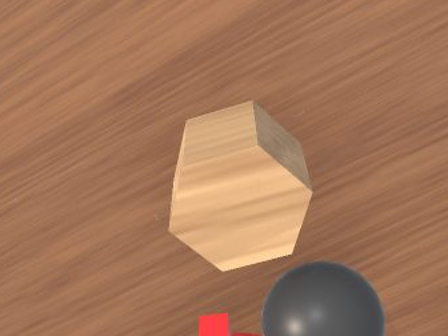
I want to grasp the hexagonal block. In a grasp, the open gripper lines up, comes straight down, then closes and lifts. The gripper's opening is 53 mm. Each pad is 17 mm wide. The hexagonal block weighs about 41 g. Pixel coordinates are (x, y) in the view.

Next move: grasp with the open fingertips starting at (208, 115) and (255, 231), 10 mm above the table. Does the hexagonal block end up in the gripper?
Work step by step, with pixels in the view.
Way in: clear.
The fingers overlap it by 29 mm from their tips.
Width at the pads: 45 mm
Once gripped, the pads press on it head-on.
Weight: about 41 g
Center of mass: (237, 185), 2 mm horizontally from the middle of where it's gripped
The pads can hold that.
Answer: Yes.
